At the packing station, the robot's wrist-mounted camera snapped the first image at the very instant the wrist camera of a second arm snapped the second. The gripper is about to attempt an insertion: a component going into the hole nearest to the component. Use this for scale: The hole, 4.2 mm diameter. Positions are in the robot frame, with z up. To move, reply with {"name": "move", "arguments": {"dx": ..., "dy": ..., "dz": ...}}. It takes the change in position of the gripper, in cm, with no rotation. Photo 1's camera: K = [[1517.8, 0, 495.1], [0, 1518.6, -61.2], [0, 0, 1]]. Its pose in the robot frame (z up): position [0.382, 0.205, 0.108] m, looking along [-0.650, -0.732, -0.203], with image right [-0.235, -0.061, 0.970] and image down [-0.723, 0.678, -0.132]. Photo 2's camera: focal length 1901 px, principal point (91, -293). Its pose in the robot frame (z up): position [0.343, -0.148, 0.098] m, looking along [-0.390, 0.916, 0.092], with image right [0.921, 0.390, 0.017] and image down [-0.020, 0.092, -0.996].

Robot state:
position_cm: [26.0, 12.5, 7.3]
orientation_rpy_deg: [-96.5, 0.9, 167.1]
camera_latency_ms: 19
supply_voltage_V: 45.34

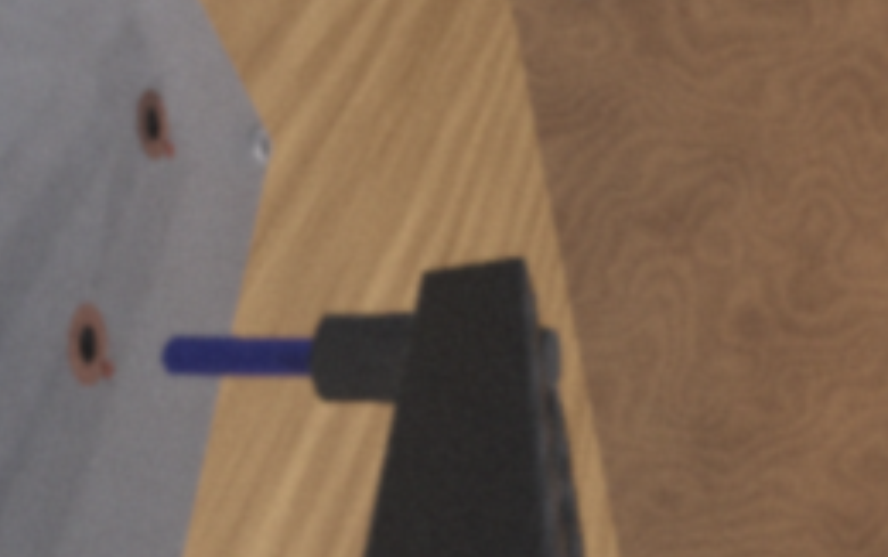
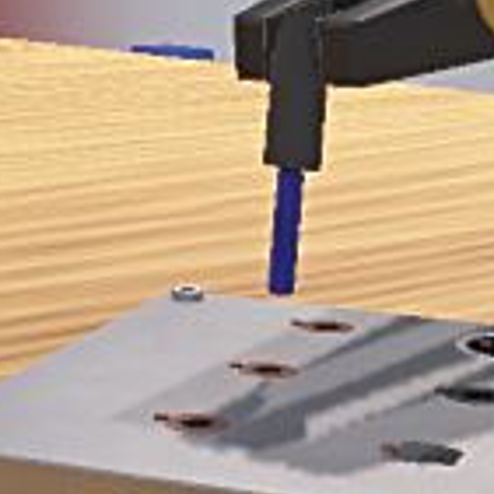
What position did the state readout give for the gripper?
[26.0, 12.5, 7.3]
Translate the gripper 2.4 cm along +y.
{"name": "move", "arguments": {"dx": 0.0, "dy": 2.4, "dz": 0.0}}
